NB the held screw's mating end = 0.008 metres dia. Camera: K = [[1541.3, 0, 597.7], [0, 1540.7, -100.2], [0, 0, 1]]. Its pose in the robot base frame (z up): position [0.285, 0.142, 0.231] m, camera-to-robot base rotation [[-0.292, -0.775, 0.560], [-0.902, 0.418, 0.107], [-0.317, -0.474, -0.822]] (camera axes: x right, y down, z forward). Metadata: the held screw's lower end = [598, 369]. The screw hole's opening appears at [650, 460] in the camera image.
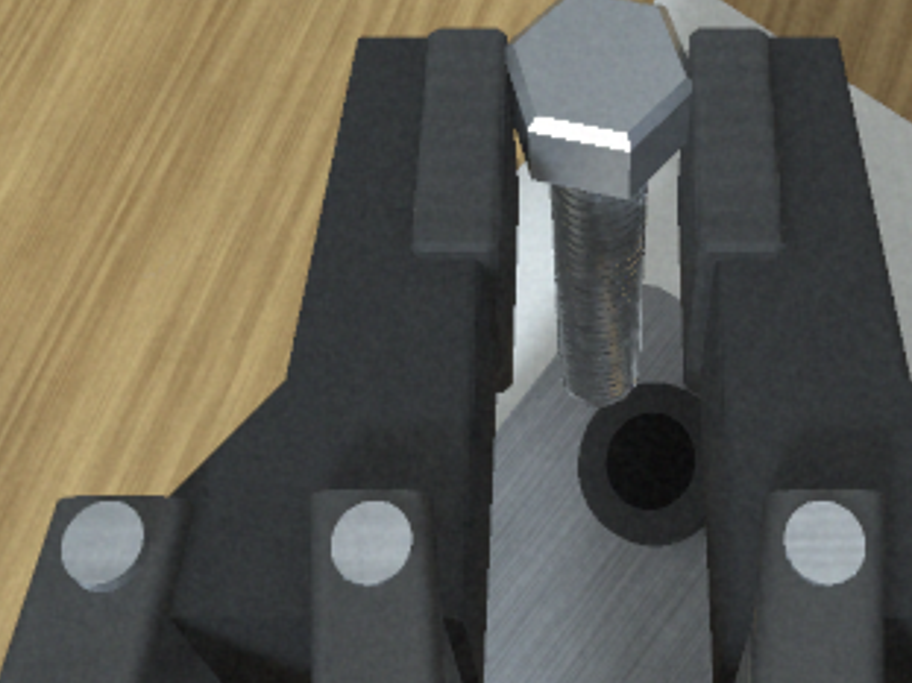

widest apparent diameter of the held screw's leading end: 78 px
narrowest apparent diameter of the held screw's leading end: 75 px
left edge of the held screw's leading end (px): [560, 367]
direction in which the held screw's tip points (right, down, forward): [0.00, 0.63, 0.77]
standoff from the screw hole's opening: 9.4 mm
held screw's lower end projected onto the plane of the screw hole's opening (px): [627, 390]
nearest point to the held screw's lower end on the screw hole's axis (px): [622, 443]
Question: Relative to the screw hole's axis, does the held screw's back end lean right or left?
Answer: right
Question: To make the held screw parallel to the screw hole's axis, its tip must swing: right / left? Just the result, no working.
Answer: right
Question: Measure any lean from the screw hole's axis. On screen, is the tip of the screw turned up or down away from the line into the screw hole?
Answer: down
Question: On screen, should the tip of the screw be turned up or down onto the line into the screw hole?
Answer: up
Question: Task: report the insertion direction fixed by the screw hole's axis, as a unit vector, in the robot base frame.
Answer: [0.00, 0.00, -1.00]
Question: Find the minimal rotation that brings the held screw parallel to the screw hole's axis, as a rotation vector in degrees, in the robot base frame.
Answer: [-20, -3, 0]
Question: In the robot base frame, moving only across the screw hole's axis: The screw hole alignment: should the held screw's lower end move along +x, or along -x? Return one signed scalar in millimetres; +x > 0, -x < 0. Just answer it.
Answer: -7.5
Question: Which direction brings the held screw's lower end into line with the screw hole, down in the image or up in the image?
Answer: down
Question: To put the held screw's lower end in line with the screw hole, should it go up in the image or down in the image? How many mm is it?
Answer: 7.1 mm down
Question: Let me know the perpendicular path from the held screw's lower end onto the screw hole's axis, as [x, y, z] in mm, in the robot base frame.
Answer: [-7.5, 0.0, 0.0]
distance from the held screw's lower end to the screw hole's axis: 7.5 mm
